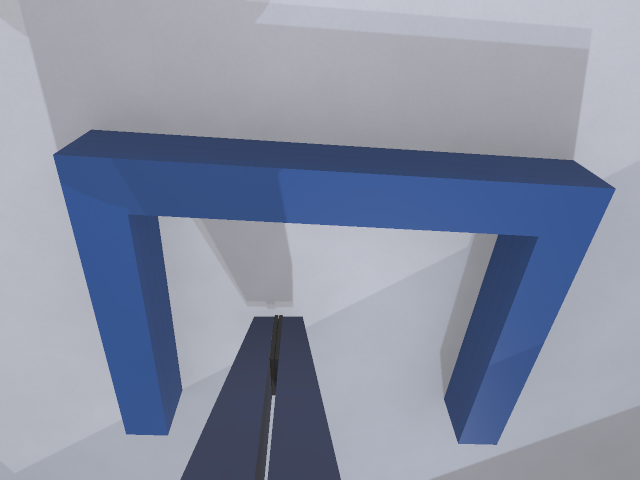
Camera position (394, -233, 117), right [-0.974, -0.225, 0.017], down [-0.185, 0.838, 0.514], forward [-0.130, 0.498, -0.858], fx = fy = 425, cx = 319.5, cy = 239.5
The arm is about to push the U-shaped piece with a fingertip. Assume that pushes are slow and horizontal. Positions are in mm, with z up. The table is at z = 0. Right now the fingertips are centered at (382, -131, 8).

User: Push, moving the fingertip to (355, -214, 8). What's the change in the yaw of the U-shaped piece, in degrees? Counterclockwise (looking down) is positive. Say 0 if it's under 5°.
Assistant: 0

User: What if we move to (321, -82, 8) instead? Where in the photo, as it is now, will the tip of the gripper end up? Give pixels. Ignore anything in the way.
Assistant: (404, 441)
